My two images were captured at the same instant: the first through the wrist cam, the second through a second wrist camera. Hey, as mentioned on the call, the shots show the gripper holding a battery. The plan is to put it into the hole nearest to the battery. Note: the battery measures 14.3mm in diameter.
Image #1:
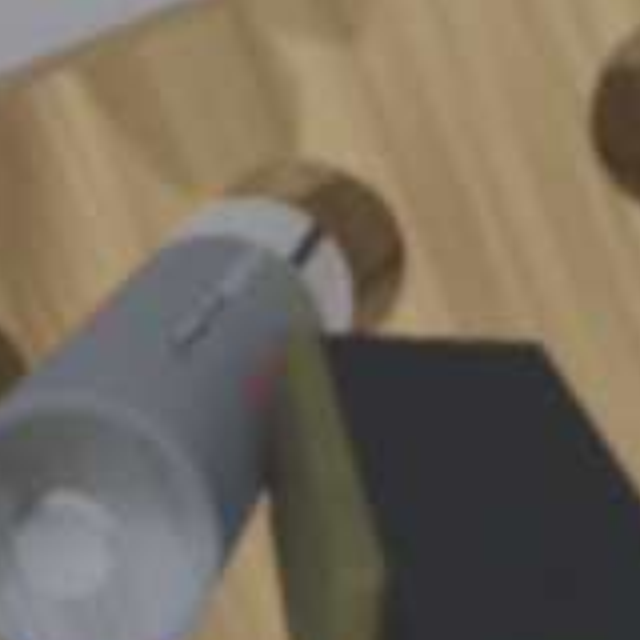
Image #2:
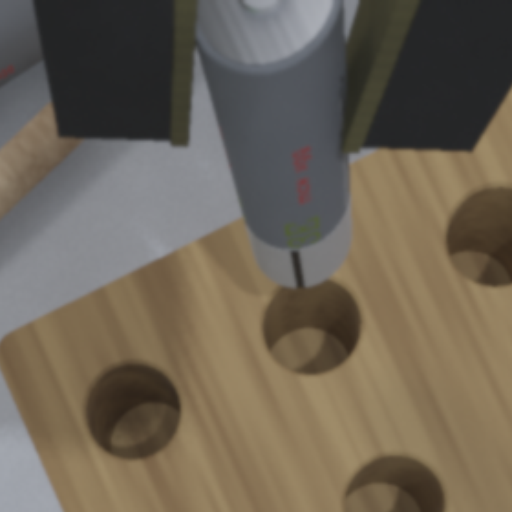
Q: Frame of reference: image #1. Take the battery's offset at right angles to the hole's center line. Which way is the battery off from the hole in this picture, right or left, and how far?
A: Left, 2.2 mm

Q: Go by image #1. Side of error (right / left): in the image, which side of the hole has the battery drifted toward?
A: Left

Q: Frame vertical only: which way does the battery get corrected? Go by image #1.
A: Toward the bottom

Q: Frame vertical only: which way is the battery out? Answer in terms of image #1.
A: Toward the top

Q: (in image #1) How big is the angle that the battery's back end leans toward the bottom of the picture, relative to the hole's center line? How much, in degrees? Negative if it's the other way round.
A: -1
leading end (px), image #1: (252, 295)
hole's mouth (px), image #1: (303, 264)
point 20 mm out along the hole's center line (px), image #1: (287, 327)
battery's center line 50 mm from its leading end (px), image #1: (71, 539)
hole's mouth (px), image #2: (312, 324)
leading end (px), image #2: (301, 239)
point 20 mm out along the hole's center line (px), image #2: (316, 276)
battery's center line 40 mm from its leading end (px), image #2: (274, 63)
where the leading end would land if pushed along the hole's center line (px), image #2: (298, 304)
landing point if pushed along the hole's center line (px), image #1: (277, 221)
